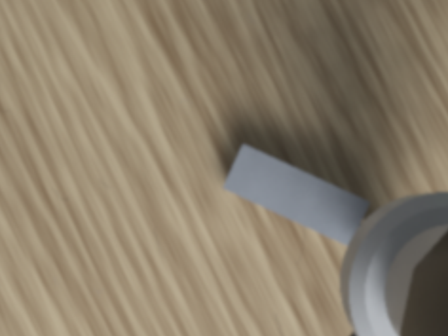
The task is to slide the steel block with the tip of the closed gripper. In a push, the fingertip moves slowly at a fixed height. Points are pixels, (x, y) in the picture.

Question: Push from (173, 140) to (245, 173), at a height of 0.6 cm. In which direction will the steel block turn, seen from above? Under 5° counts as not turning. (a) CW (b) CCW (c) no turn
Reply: c

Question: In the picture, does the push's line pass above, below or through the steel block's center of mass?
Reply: Through it

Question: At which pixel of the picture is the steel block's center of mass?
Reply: (295, 195)

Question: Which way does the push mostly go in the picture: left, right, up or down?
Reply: right
